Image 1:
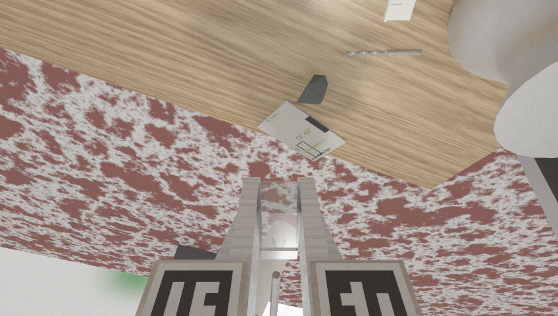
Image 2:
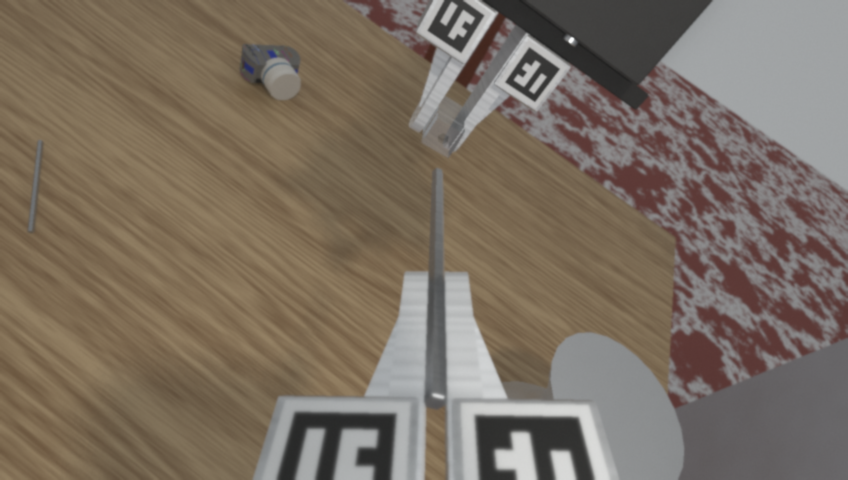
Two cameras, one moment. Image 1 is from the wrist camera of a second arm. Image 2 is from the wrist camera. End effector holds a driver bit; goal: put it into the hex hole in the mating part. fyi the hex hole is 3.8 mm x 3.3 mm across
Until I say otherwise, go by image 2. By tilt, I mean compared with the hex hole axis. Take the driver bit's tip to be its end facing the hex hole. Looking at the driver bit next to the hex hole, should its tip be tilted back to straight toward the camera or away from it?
Its tip should be tilted back toward the camera.
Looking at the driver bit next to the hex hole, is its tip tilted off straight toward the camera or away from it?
Its tip is tilted off away from the camera.
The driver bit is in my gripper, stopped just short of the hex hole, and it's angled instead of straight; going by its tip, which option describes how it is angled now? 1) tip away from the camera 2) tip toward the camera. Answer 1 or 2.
1
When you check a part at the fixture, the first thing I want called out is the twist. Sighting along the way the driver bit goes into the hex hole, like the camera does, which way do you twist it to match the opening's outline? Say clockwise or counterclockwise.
clockwise
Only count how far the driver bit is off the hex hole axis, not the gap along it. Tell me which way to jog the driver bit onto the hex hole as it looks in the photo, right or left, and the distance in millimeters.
Right, 1.1 millimeters
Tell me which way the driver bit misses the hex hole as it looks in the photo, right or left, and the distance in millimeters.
Left, 1.1 millimeters
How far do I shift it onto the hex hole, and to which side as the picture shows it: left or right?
1.1 mm to the right
